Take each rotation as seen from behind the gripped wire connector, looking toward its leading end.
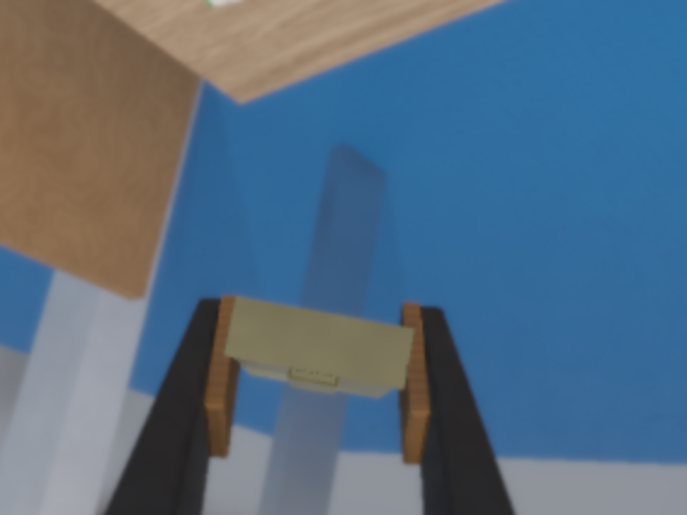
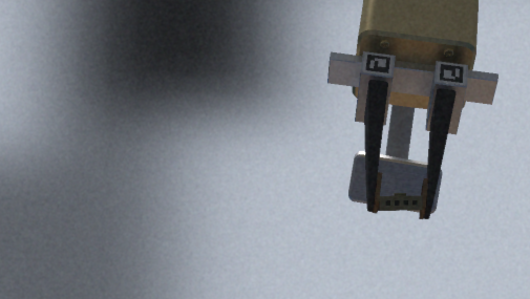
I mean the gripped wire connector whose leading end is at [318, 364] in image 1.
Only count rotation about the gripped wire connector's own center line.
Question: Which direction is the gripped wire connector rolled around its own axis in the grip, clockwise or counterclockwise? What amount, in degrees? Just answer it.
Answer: 8° clockwise
